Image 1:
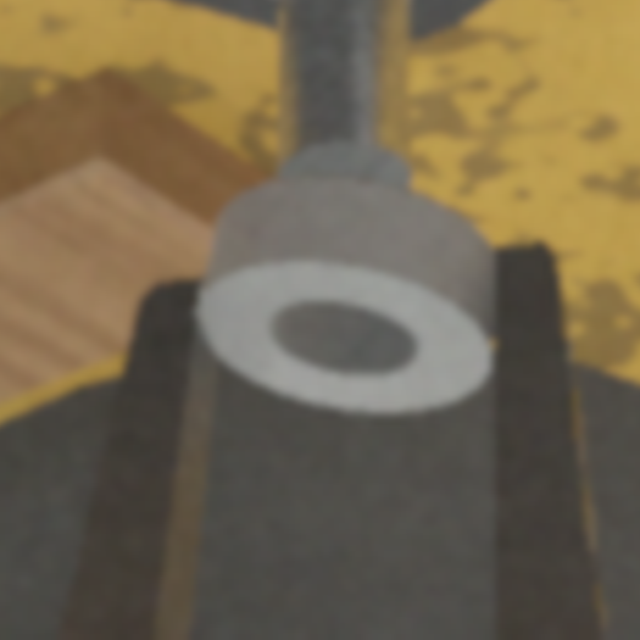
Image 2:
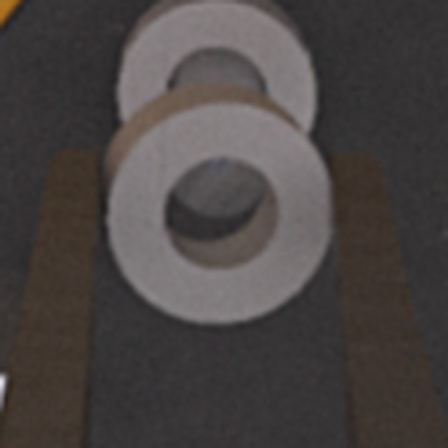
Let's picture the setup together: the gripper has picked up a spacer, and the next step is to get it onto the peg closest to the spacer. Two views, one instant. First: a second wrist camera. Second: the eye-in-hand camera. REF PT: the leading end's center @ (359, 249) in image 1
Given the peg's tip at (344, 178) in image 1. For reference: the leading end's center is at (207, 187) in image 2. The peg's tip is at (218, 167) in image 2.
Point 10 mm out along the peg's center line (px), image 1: (346, 384)
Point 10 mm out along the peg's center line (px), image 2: (219, 228)
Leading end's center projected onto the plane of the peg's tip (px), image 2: (207, 166)

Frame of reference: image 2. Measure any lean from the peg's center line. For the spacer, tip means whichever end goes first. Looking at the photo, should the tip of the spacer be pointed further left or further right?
It should be pointed further right.

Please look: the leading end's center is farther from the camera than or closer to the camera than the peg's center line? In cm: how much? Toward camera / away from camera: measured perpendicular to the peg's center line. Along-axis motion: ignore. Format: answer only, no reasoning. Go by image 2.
0.01 cm closer

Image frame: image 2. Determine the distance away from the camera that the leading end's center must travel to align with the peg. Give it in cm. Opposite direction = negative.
0.01
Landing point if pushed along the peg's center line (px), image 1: (358, 178)

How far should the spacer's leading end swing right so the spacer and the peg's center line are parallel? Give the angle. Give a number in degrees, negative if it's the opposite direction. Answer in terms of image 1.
-10

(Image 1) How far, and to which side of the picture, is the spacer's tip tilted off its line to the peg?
10° to the right
